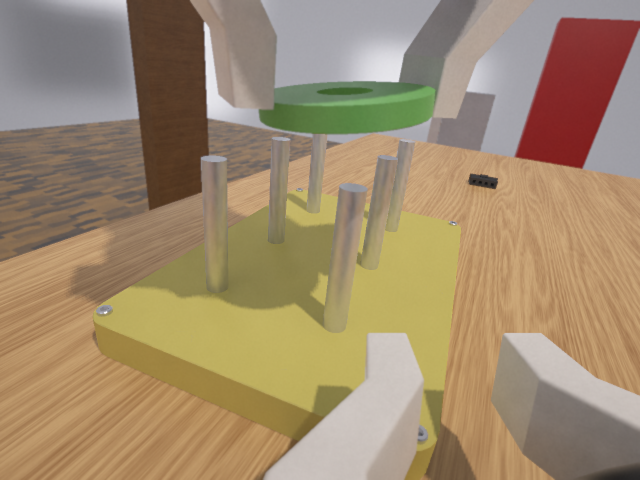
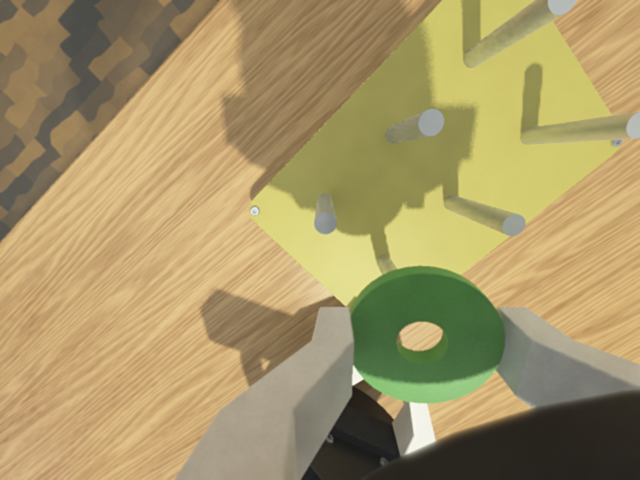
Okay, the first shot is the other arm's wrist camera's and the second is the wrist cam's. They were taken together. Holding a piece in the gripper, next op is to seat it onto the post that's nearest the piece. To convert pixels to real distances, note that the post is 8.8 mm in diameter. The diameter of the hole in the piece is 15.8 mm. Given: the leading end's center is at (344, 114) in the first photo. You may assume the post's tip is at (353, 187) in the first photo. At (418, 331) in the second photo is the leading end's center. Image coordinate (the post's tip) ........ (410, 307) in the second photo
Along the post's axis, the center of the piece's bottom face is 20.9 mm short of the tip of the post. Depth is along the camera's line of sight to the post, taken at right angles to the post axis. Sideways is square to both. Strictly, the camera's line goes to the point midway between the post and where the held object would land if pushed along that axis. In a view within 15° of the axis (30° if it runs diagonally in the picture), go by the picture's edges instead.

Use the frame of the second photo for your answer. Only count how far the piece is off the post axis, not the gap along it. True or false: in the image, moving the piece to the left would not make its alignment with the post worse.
False
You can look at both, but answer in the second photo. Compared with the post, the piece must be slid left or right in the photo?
Right
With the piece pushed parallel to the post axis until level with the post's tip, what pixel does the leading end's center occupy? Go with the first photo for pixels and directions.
(336, 184)
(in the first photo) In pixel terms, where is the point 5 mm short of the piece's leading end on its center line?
(344, 96)
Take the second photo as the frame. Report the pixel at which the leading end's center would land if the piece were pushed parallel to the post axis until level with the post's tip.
(401, 300)
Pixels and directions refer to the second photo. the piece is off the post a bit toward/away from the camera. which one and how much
toward, 5.2 mm
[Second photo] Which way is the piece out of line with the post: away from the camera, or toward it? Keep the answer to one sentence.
It is out of line toward the camera.
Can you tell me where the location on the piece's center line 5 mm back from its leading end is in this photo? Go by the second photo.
(421, 340)
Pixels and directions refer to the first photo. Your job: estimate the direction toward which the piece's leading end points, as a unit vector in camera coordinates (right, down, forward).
[0.03, 0.88, 0.48]
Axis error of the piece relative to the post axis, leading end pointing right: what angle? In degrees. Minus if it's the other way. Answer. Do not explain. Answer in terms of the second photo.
+7
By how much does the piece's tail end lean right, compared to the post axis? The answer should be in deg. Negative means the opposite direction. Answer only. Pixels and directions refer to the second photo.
-7
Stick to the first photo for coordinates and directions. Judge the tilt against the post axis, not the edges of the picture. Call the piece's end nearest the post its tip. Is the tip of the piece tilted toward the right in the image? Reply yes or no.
yes
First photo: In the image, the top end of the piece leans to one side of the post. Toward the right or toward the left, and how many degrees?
Toward the left, 7°
